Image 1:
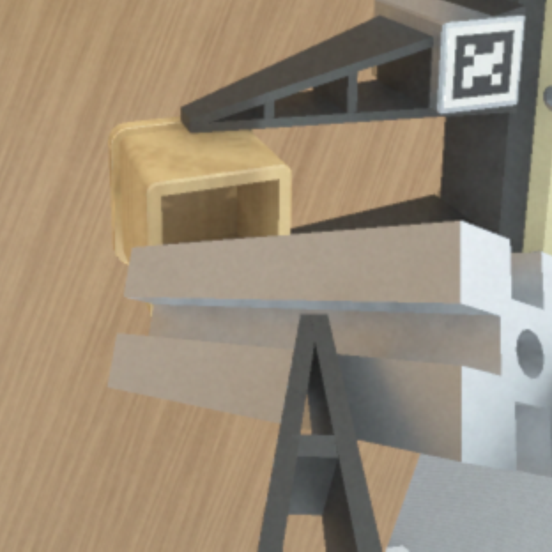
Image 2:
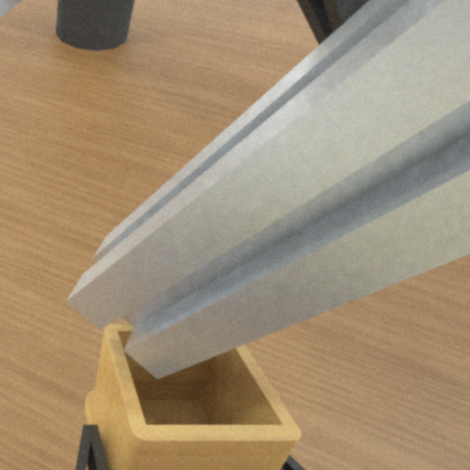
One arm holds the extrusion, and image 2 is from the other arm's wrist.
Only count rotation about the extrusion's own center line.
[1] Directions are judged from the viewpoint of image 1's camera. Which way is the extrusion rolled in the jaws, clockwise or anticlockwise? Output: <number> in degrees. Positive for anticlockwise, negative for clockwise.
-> -9.5
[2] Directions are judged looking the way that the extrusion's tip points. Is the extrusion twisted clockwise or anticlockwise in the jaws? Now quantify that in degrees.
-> Clockwise, 9.5°
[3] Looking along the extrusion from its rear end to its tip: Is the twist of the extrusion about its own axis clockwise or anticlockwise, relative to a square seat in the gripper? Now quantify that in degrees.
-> Clockwise, 9.5°
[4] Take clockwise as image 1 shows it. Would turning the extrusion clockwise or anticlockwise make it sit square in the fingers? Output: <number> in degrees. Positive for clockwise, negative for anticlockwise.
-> -9.5
